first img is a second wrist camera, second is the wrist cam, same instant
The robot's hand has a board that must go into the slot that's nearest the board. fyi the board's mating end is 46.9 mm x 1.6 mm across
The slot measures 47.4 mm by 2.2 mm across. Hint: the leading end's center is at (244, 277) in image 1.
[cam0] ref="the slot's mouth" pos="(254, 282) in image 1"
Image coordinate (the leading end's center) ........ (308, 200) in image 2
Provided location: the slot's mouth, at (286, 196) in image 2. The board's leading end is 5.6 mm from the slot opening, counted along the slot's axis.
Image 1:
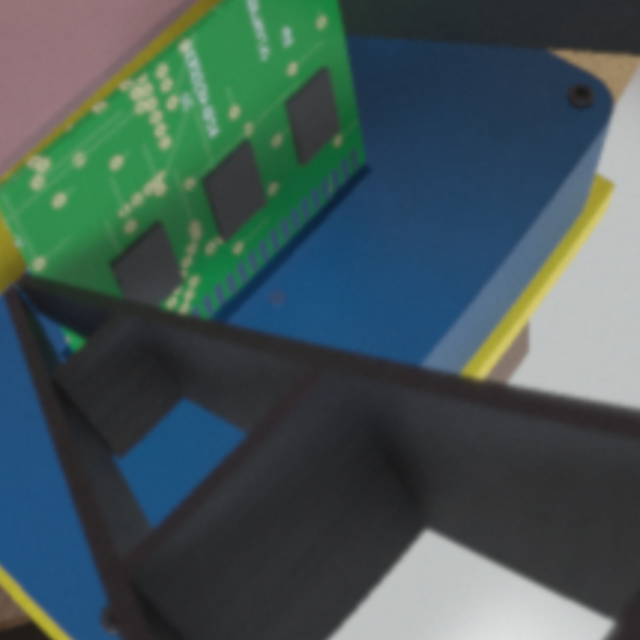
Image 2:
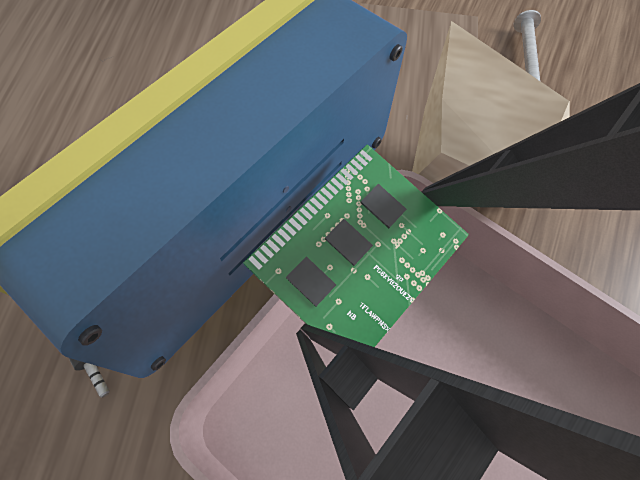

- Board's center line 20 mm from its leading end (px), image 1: (209, 164)
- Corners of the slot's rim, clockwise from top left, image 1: (360, 161), (373, 168), (130, 416), (118, 405)
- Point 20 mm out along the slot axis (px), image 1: (243, 191)
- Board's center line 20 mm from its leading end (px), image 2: (365, 252)
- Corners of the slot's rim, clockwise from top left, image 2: (219, 258), (344, 138), (343, 142), (221, 261)
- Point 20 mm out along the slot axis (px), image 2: (344, 242)
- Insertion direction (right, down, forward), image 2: [-0.76, -0.60, 0.26]
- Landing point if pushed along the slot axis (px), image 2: (292, 188)
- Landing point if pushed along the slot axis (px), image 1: (247, 300)
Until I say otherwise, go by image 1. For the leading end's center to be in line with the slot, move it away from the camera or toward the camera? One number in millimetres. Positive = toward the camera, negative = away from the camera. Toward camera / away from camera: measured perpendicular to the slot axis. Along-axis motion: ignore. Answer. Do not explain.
-2.5
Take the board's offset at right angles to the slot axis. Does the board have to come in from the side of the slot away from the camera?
No
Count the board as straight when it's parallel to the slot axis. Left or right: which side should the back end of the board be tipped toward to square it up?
Right
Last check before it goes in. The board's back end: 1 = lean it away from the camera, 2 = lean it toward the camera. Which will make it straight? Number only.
2
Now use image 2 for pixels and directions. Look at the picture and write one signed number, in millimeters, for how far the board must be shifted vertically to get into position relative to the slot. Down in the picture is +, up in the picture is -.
+2.8 mm
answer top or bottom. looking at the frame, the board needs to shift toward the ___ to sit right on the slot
bottom
